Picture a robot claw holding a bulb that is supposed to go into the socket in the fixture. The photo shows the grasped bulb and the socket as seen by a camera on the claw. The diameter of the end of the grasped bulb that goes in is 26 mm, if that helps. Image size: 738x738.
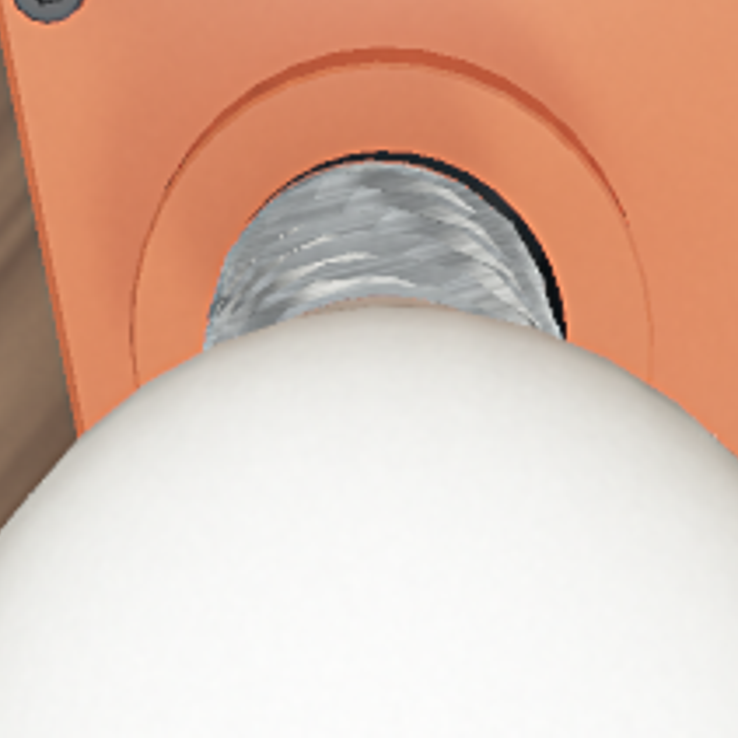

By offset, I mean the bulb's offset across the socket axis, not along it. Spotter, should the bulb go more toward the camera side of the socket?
No
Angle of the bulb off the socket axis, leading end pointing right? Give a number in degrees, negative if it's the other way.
-3
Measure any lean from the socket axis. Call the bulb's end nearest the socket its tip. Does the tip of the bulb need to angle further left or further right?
Further right
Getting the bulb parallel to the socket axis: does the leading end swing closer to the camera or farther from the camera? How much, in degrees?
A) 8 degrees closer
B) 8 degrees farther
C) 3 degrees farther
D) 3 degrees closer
C
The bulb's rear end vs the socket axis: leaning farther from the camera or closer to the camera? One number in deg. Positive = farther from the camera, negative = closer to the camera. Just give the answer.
+3
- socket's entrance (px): (388,334)
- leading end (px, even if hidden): (378,327)
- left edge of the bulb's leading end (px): (221,315)
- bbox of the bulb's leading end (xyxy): [221, 167, 534, 489]
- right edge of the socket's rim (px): (566,352)
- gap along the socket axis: 4.1 mm
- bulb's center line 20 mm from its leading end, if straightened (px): (368,451)
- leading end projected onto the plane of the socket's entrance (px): (379,306)
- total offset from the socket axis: 2.1 mm
